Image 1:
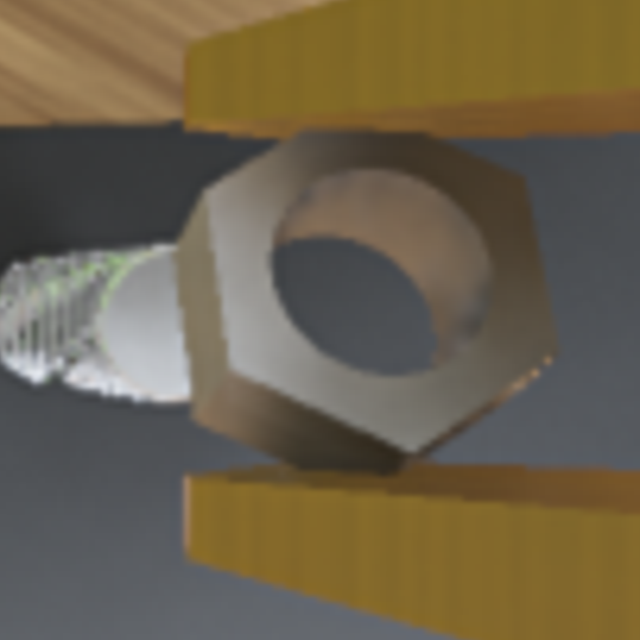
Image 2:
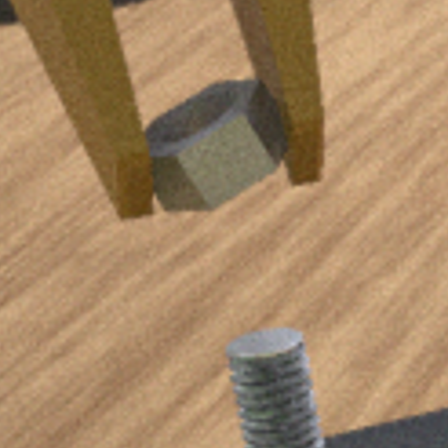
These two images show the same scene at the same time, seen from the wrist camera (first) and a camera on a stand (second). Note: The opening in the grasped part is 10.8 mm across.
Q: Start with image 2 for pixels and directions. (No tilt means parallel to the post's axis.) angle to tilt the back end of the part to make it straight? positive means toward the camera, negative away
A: -6°
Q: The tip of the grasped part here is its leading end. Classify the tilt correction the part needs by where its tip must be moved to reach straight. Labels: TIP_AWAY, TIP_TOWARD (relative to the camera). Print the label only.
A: TIP_TOWARD
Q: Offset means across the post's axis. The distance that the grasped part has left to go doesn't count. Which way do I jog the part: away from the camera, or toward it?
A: toward
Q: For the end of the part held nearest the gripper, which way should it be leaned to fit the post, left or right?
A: right
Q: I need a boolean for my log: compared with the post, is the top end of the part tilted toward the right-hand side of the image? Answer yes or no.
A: no
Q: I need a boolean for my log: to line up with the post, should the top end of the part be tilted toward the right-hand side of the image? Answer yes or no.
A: yes
